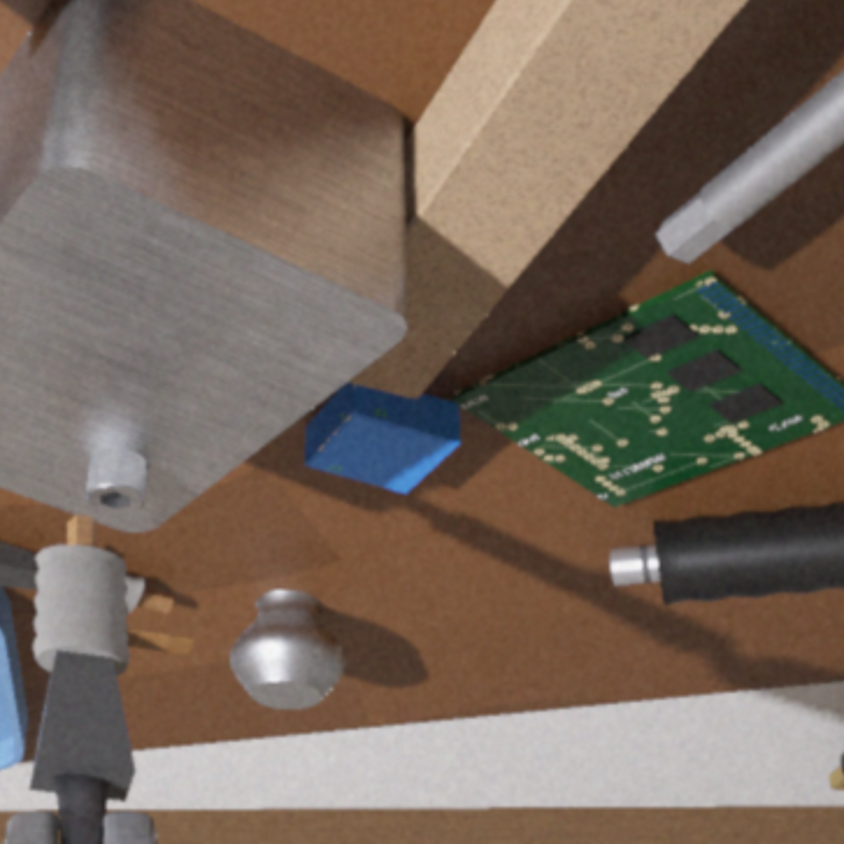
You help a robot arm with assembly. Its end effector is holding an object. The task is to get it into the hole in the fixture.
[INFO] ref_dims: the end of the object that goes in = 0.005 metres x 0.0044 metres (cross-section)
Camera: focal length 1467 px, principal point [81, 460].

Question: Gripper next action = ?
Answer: Tilt the object's rear end 5 degrees to the left and 19 degrees away from the viewer, pivoting on its leading end. Turn it 18 degrees clockwise, as seen from its rear end. Shift the object 5.1 mm to the right and 4.0 mm toward the viewer. Then slide it straight in.
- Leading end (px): [81, 524]
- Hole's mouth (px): [115, 500]
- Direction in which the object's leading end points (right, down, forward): [0.00, -0.63, 0.78]
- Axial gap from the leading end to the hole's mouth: 3.1 mm
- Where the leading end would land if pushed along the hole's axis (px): [83, 508]
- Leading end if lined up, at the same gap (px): [113, 516]
